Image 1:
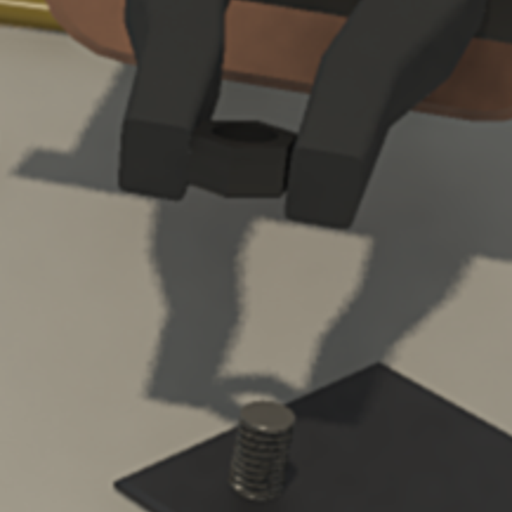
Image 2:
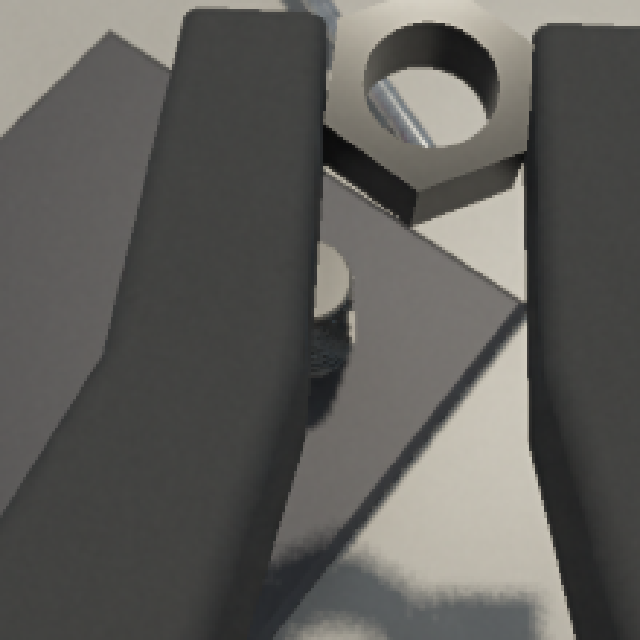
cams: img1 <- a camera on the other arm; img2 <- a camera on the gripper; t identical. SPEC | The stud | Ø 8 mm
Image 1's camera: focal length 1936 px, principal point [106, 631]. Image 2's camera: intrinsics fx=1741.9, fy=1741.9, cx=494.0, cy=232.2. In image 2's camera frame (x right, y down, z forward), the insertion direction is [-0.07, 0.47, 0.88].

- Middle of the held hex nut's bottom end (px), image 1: [239, 184]
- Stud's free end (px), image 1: [267, 414]
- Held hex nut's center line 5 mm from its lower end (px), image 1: [243, 146]
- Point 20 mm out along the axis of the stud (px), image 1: [288, 286]
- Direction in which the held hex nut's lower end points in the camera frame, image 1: [-0.07, 0.87, 0.49]
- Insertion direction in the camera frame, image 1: [-0.08, 0.78, 0.61]
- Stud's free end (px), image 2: [306, 279]
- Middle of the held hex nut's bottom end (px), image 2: [423, 126]
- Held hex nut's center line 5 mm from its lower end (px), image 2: [429, 95]
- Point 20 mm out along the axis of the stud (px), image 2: [300, 156]
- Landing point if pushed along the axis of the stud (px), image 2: [409, 326]
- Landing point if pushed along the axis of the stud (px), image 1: [211, 388]

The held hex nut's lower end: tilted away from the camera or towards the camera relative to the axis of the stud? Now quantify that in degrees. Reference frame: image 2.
Away, 8°

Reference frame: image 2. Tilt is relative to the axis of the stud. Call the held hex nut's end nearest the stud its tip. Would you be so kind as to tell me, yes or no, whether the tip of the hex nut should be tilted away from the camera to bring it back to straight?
No

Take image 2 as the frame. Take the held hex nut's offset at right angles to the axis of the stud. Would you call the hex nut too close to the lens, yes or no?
Yes

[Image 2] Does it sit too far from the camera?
No.

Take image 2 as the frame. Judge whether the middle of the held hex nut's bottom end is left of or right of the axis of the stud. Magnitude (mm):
Right, 8.6 mm
